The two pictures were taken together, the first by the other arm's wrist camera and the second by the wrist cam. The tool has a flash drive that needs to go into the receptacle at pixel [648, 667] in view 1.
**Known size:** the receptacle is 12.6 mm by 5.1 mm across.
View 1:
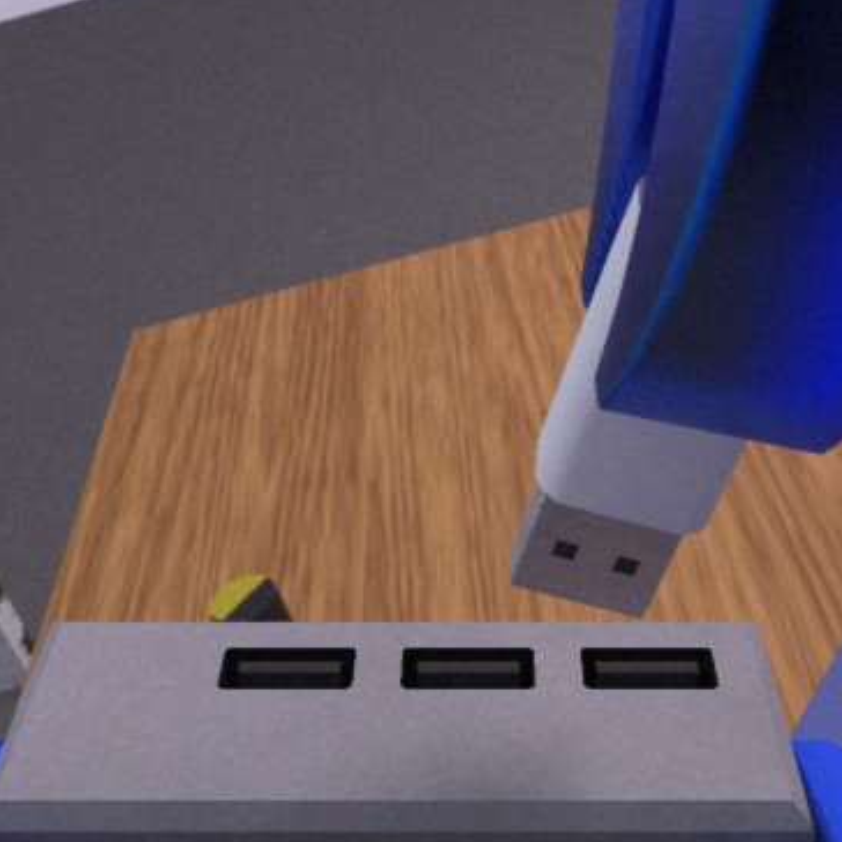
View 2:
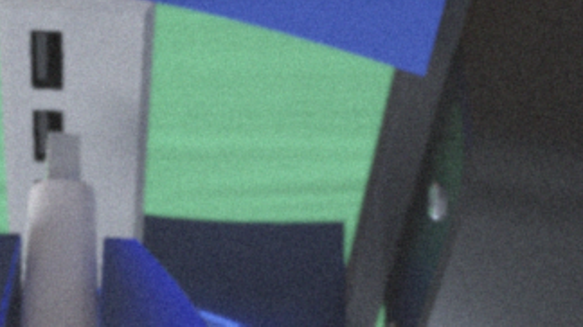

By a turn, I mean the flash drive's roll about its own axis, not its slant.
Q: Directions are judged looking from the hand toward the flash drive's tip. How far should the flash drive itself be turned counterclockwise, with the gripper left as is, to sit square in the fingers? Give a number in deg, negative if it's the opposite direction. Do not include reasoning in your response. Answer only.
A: +4
